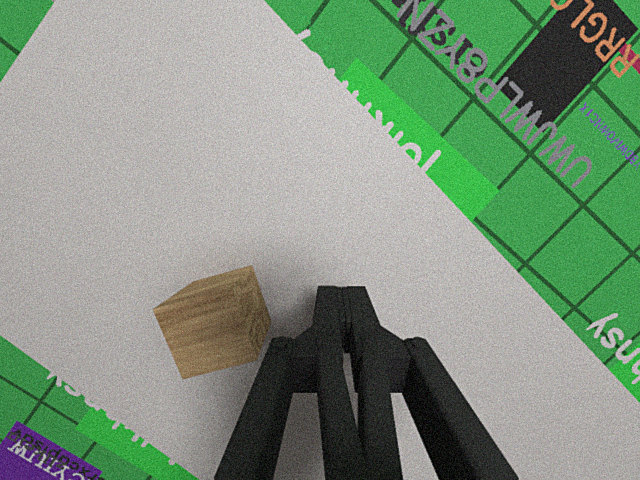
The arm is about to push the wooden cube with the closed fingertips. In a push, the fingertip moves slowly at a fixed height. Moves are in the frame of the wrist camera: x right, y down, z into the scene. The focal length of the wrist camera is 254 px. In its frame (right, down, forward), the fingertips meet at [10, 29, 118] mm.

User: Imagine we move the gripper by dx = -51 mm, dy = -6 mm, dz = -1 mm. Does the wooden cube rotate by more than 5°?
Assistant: Yes

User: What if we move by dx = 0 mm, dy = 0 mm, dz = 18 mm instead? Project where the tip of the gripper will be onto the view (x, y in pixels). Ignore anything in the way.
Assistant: [337, 293]

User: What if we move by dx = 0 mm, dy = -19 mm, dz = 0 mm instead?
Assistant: [340, 261]

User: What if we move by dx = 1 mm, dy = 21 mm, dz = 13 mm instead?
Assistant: [340, 336]

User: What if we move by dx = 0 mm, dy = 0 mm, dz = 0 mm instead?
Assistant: [340, 302]
